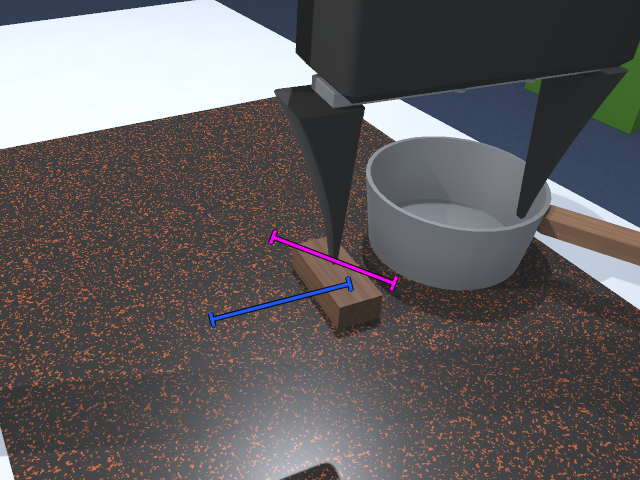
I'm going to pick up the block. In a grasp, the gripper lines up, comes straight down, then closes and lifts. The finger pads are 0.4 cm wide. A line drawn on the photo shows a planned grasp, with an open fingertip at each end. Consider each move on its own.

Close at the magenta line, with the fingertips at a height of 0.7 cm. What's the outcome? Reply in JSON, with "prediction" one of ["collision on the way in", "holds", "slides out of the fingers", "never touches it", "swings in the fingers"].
{"prediction": "slides out of the fingers"}

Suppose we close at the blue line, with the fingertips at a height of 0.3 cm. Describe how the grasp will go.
A finger hits the block on the way in.
